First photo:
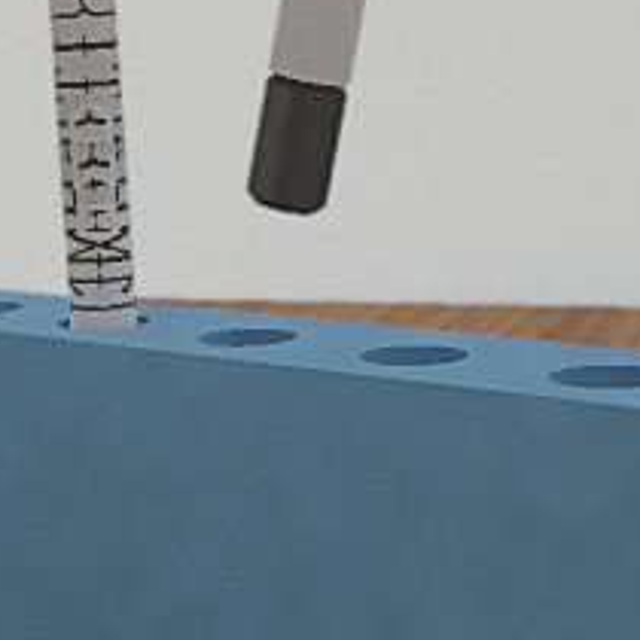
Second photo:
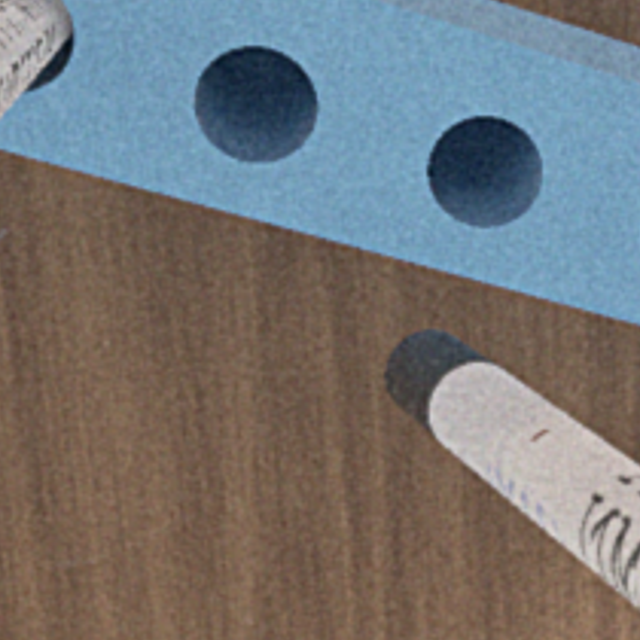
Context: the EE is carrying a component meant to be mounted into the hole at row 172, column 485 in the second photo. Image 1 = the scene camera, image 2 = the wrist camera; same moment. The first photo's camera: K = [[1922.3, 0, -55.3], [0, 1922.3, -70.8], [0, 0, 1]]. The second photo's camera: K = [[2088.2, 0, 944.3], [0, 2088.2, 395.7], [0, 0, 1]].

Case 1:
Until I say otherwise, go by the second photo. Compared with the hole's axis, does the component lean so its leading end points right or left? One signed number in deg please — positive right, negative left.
-15
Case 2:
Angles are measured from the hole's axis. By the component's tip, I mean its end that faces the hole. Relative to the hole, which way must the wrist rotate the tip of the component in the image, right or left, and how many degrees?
Right, 15 degrees
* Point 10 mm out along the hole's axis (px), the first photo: [405, 258]
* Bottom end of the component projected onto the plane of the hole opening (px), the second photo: [415, 323]
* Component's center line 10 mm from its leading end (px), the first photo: [302, 108]
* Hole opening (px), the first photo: [413, 355]
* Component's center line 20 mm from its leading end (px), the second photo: [503, 430]
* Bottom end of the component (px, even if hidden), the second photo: [425, 370]
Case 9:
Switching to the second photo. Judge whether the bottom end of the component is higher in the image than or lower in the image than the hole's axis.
Lower
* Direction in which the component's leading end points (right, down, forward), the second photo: [-0.53, -0.26, 0.81]
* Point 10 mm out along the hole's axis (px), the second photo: [494, 191]
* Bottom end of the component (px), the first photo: [284, 206]
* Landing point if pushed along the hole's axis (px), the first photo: [296, 381]
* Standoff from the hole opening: 17.2 mm
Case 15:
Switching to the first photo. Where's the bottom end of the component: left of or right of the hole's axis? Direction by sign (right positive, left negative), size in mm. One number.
-11.7
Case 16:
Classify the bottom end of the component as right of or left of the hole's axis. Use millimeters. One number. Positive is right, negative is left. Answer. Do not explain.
-11.7
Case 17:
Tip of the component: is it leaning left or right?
Left.
